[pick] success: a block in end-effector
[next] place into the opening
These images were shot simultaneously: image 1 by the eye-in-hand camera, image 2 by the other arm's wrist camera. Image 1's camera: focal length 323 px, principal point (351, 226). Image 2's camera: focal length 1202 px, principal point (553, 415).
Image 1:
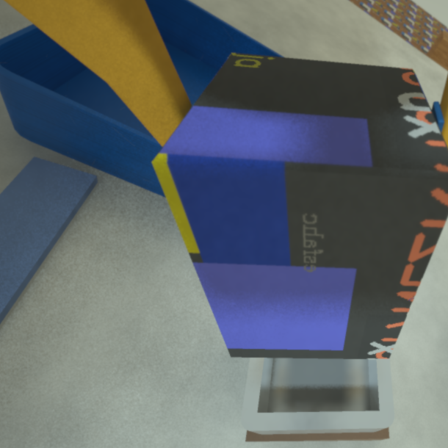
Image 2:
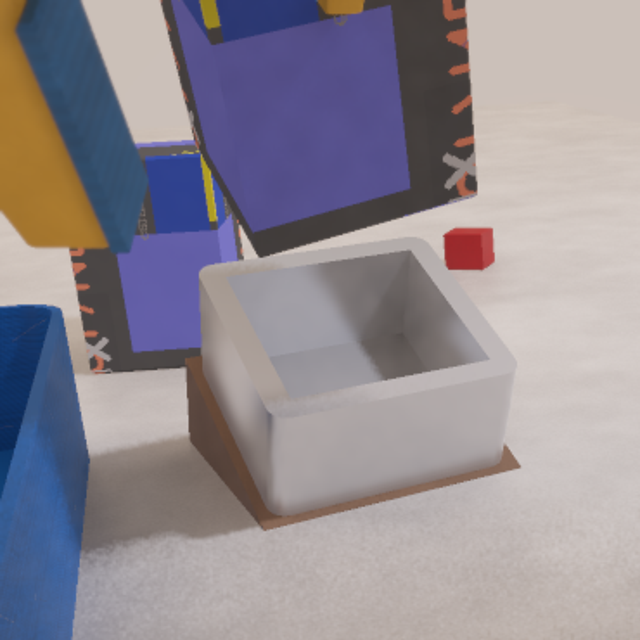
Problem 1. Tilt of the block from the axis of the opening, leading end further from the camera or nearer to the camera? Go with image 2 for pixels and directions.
Further

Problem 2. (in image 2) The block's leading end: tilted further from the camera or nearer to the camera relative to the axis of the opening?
Further

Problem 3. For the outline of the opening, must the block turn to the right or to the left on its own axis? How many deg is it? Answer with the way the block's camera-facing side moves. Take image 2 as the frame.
Right, 1°

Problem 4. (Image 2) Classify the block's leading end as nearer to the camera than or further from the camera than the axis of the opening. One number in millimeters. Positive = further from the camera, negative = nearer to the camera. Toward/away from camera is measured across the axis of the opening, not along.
-5.5

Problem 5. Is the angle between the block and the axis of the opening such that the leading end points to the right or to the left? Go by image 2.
Right

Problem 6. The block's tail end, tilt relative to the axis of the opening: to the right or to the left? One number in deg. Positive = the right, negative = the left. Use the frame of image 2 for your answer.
-10
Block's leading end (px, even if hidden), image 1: (315, 293)
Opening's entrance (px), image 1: (321, 348)
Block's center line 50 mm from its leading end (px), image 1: (318, 183)
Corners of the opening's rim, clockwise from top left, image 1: (272, 296), (372, 297), (379, 410), (257, 412)
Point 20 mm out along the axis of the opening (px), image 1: (321, 335)
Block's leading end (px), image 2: (333, 172)
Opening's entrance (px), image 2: (356, 317)
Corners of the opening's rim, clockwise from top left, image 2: (225, 276), (410, 249), (490, 359), (290, 399)
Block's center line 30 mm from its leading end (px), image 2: (313, 46)
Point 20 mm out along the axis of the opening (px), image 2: (360, 249)
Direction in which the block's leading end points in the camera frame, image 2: [0.01, 0.72, 0.69]
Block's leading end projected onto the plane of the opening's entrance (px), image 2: (326, 329)
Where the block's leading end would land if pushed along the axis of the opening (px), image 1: (316, 329)

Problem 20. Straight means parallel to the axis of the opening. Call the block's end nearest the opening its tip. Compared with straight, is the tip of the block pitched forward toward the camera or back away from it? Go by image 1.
The tip is pitched forward toward the camera.

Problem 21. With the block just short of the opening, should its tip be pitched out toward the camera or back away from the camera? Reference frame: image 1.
Back away from the camera

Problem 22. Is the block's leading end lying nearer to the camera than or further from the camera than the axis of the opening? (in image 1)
Further

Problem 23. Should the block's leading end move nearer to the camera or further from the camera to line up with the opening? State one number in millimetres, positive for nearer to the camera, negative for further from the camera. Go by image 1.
8.7
